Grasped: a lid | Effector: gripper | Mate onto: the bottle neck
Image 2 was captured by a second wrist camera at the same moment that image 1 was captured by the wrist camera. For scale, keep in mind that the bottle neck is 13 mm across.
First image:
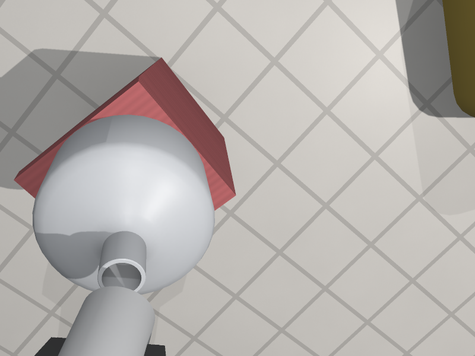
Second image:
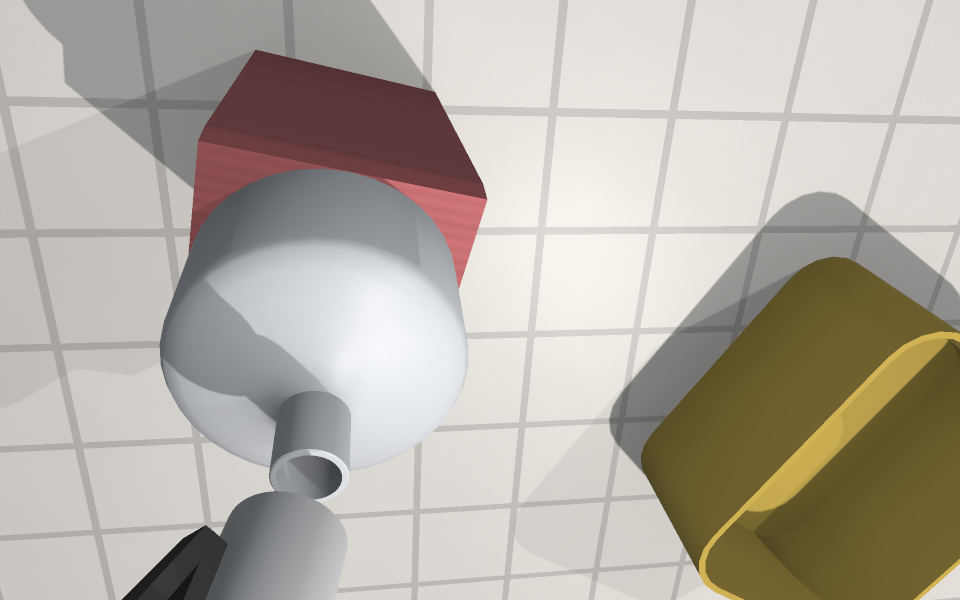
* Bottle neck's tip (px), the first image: [121, 278]
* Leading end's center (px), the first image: [119, 313]
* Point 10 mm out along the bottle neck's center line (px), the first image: [119, 303]
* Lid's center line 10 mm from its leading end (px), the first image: [107, 344]
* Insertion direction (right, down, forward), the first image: [-0.16, -0.43, 0.89]
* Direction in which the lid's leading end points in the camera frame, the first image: [0.04, -0.46, 0.89]
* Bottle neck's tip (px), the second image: [309, 478]
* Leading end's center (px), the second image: [287, 536]
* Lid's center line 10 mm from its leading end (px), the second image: [269, 588]
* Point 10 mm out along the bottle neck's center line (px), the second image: [305, 527]
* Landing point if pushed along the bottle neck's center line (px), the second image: [292, 486]
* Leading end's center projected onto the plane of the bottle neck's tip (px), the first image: [121, 288]
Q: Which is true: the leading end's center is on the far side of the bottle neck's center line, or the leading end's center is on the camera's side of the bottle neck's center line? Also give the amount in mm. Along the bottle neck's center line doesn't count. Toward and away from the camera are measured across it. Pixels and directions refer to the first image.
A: 3.4 mm to the far side
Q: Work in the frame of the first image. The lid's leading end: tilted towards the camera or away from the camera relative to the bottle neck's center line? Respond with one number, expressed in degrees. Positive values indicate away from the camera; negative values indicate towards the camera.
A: -4
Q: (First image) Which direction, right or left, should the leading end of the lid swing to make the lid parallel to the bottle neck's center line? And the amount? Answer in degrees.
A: 11 degrees left
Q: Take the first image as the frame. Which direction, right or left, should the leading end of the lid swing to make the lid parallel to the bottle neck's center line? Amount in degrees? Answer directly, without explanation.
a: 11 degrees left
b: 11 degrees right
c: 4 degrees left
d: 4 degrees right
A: a
